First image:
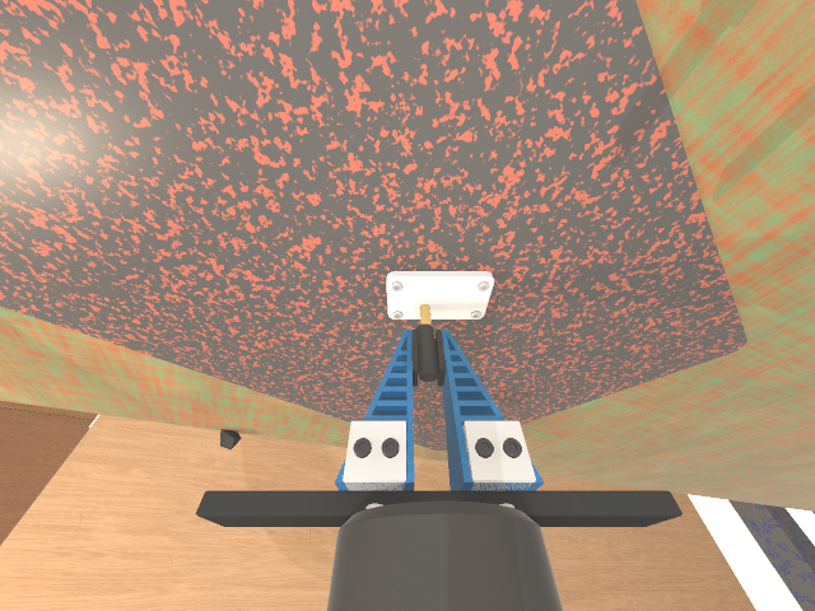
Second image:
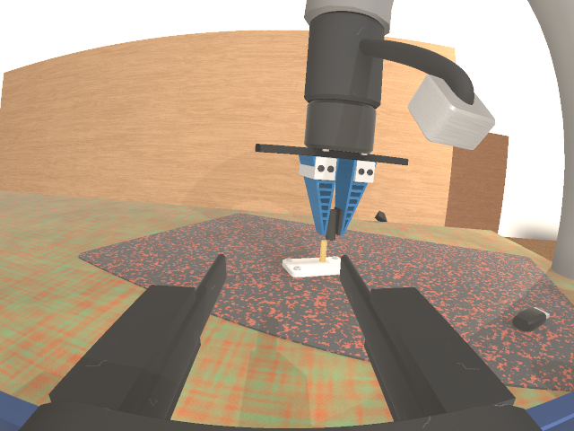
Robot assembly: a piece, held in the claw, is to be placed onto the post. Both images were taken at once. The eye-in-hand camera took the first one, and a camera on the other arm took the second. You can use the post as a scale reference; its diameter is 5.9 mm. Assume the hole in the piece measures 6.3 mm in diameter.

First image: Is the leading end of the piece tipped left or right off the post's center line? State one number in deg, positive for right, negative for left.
-1

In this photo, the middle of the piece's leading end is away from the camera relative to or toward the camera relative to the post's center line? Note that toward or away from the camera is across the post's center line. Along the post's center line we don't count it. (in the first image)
toward

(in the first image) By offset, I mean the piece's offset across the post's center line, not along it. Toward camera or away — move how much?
8.0 mm away from the camera.
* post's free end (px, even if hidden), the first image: x=426, y=334
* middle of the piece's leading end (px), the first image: x=424, y=328
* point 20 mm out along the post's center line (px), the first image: x=429, y=368
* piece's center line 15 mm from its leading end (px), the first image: x=427, y=356
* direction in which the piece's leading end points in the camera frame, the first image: [-0.04, -0.75, 0.67]
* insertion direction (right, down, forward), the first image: [-0.01, -0.71, 0.70]
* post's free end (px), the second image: x=324, y=240
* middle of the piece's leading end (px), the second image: x=330, y=239
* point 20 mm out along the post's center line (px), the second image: x=326, y=217
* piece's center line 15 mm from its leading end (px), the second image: x=331, y=221
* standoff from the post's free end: 3.0 mm
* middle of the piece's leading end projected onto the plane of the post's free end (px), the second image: x=330, y=242
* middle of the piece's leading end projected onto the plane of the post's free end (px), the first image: x=424, y=324

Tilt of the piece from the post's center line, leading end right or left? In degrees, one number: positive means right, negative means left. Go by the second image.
3

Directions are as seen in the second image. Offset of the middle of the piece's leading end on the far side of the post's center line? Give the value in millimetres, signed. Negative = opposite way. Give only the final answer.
-6.3

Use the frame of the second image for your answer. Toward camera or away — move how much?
6.3 mm away from the camera.
